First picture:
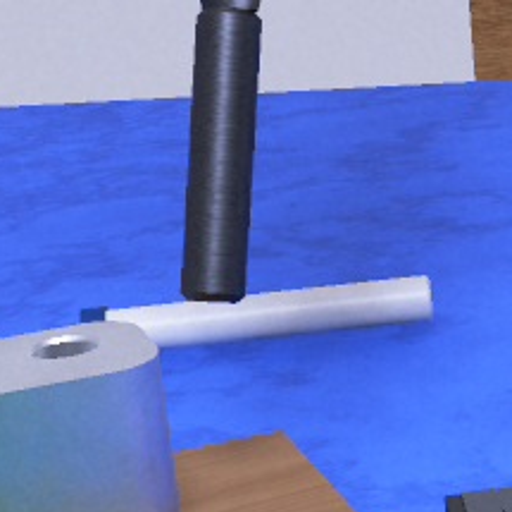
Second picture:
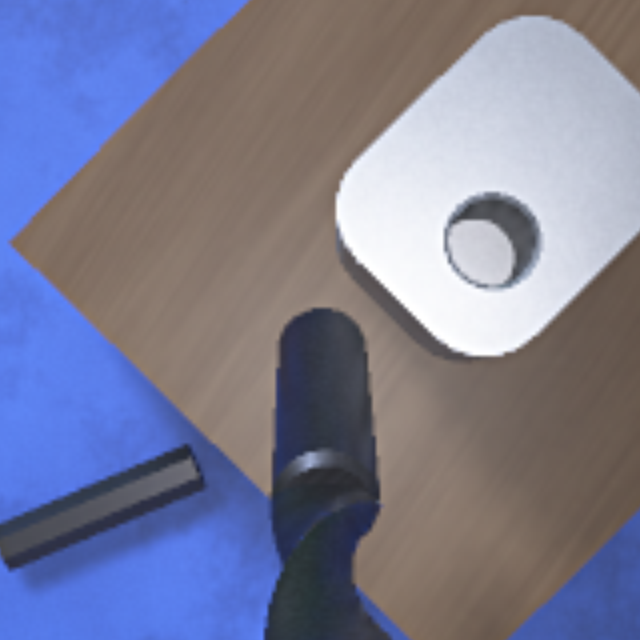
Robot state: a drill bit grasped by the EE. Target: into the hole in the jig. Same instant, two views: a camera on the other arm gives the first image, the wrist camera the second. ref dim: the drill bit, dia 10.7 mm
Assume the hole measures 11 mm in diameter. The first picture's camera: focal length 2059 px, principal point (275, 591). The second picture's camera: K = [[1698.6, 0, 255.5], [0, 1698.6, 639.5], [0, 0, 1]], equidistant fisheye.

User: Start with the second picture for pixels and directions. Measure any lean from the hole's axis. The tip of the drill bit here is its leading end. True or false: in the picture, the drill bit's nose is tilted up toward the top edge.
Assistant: True
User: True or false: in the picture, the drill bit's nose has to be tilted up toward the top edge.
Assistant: False
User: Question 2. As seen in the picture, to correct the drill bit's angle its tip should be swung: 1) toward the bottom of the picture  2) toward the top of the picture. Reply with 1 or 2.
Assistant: 1
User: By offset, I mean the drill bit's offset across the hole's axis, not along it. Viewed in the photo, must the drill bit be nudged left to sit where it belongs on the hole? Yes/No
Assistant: No
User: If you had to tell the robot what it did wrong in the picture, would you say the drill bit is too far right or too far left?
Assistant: I'd say it's too far left.
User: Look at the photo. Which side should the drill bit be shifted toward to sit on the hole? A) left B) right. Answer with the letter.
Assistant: B
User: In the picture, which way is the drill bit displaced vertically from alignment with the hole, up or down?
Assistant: Down
